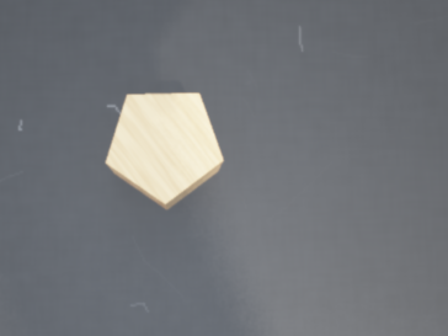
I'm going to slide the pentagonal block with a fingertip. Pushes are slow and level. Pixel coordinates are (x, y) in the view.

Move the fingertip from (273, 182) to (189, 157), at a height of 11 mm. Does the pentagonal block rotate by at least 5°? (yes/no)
no
